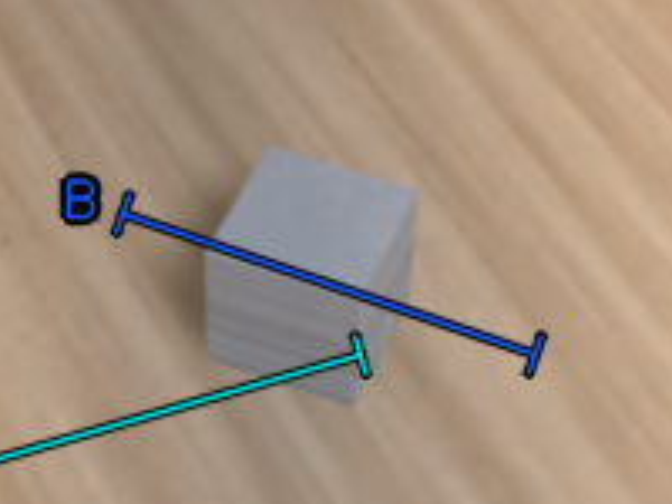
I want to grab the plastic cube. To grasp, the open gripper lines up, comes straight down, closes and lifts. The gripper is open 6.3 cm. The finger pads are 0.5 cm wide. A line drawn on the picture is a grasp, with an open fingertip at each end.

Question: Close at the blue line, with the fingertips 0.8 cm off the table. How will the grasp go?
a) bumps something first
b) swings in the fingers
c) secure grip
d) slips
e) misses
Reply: c
